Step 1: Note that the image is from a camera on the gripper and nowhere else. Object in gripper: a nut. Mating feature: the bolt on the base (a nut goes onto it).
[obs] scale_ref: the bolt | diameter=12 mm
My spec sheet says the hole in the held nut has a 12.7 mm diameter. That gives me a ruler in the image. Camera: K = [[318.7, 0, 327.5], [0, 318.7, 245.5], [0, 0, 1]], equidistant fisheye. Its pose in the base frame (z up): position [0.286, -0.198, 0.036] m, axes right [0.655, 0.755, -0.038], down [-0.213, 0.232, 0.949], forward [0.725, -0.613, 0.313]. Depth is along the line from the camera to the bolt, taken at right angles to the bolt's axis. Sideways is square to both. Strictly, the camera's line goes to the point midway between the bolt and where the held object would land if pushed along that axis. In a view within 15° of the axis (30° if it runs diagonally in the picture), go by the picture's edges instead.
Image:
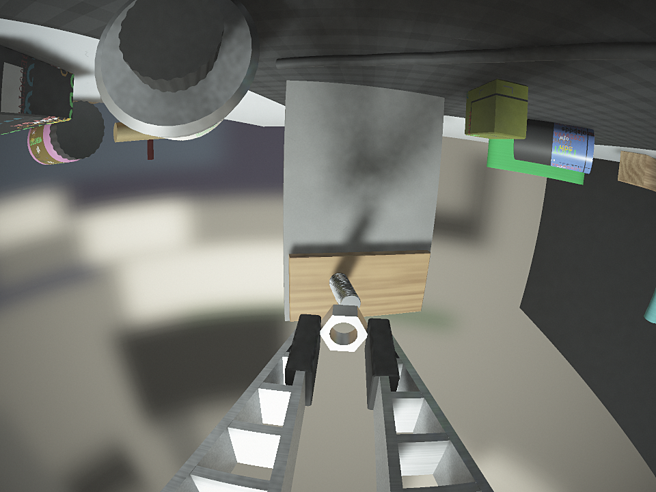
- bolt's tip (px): (350, 304)
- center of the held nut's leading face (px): (344, 322)
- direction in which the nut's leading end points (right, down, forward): [0.07, -0.32, 0.94]
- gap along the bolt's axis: 17.3 mm
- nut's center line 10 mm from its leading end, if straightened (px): (349, 333)
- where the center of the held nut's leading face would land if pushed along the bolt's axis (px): (336, 304)
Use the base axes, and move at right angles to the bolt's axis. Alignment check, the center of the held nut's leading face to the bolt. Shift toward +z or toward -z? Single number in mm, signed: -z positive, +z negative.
-0.4
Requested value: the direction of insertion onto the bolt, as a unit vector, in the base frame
[0.62, -0.78, 0.00]
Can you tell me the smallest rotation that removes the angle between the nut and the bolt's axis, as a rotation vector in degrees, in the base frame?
[-1, -1, -14]
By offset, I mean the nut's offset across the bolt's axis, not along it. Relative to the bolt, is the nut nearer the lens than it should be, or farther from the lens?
Nearer
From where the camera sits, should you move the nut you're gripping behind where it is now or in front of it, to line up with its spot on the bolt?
Behind
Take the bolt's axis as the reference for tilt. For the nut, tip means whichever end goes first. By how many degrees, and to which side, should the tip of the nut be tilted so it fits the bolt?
13° to the left
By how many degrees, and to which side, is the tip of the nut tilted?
13° to the right
